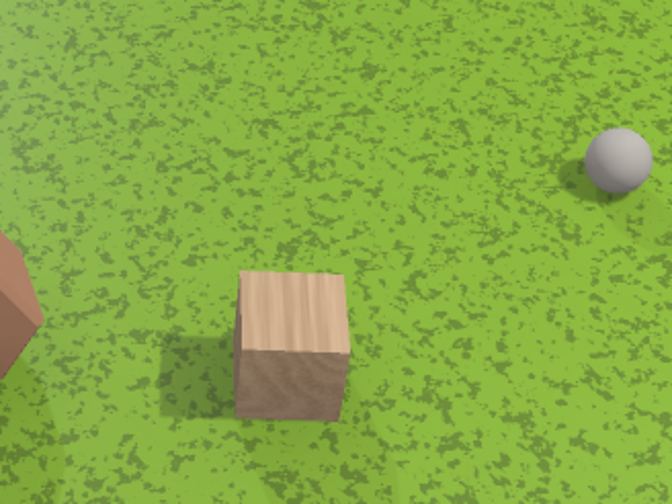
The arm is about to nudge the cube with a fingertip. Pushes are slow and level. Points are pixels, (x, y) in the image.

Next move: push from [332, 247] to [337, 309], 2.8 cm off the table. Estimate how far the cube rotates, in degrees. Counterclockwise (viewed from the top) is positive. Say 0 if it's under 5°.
-34
